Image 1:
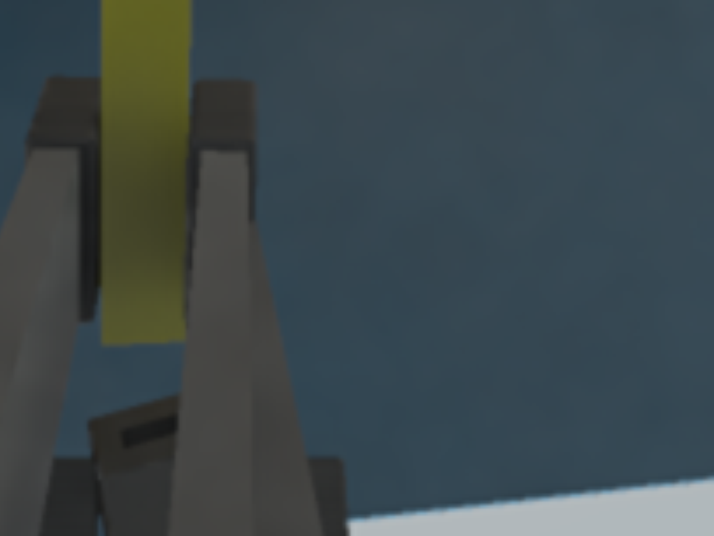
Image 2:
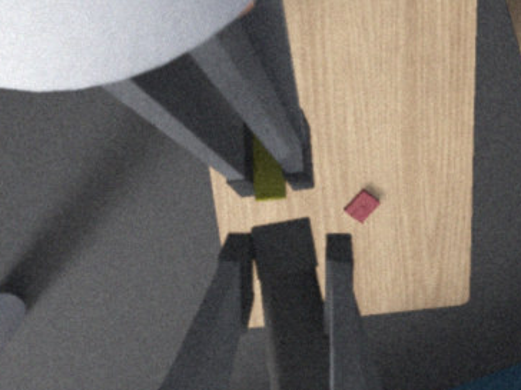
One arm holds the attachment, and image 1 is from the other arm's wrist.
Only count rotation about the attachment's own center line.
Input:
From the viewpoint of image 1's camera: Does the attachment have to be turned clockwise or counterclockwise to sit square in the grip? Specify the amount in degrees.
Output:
9° clockwise
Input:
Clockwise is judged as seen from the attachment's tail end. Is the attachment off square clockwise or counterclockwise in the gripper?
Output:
Clockwise
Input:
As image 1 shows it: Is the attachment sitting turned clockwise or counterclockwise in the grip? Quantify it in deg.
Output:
9° counterclockwise
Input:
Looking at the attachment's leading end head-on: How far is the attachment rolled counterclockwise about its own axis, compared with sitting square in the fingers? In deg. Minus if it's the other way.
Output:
9
